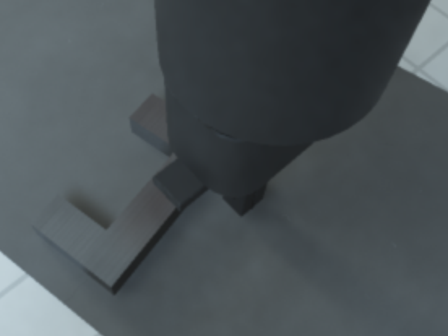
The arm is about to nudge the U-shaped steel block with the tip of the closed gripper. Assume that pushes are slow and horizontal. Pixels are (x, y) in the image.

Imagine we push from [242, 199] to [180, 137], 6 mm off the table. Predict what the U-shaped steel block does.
It slides, and turns counterclockwise by about 30° (seen from above).
